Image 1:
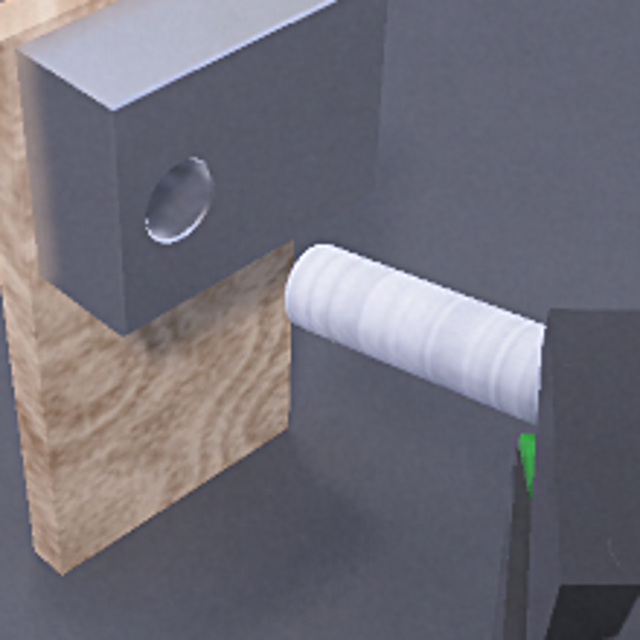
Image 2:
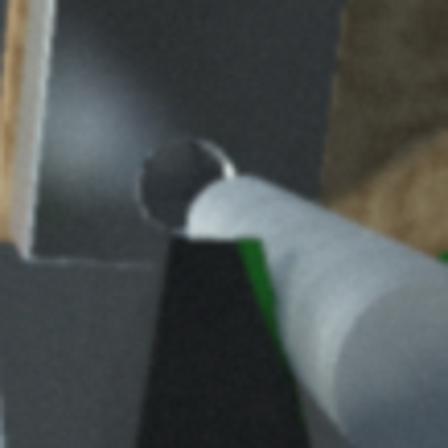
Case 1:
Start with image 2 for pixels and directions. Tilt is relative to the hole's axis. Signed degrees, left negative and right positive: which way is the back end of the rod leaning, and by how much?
-9°
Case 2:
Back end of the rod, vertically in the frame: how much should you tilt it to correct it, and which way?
5°, down
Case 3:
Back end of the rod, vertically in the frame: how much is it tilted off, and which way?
5°, up
